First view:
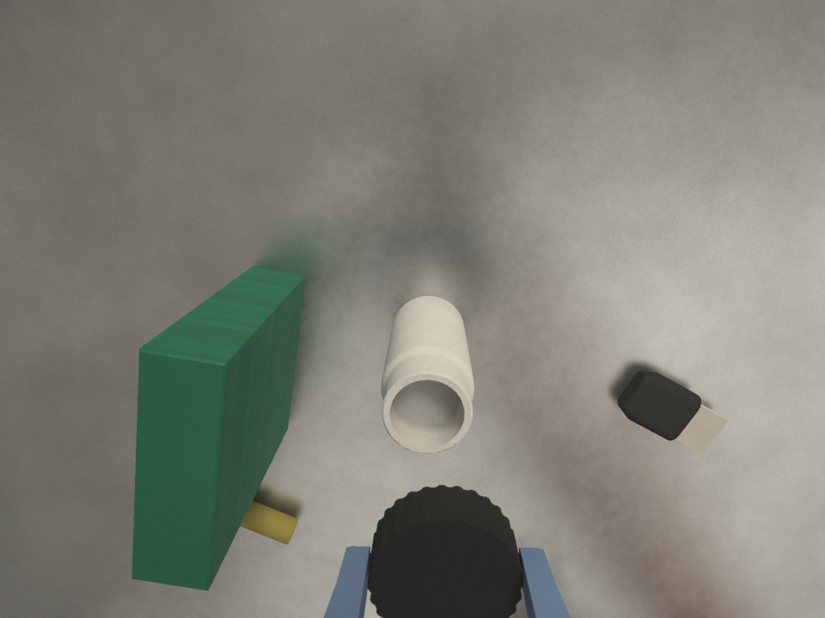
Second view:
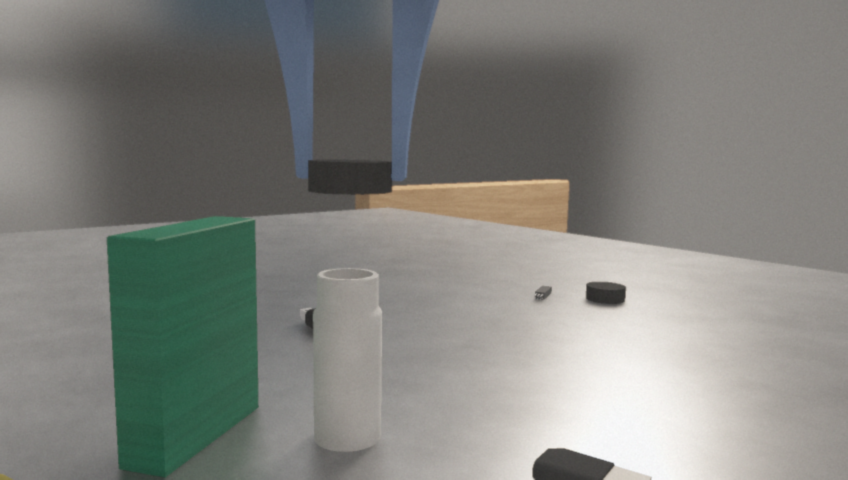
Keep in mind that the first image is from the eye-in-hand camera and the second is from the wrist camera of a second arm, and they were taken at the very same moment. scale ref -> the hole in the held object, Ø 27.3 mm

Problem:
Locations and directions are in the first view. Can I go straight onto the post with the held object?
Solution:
Not yet. Move the held object 4.0 mm to the left and 15.1 mm toward the viewer. Then guide it straight on.
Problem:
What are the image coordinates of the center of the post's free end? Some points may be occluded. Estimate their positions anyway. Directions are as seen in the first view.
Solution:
(427, 414)
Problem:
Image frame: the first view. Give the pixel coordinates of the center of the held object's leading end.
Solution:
(443, 546)
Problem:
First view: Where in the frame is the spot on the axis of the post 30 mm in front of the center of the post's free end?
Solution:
(426, 474)
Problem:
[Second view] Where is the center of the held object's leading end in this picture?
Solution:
(350, 191)
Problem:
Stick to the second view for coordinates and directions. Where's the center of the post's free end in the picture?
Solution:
(348, 273)
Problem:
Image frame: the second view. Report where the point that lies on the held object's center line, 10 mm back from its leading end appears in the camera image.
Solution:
(350, 165)
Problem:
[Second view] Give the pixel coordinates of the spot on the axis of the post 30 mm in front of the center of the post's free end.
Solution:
(348, 203)
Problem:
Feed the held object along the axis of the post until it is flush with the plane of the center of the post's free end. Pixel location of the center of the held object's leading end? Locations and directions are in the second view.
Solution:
(350, 281)
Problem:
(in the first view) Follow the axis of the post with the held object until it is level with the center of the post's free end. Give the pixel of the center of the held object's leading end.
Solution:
(441, 460)
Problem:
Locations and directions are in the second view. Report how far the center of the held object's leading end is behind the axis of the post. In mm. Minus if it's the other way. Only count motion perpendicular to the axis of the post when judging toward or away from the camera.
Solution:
-15.6
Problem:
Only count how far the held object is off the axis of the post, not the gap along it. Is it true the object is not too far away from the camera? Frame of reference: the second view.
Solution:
Yes
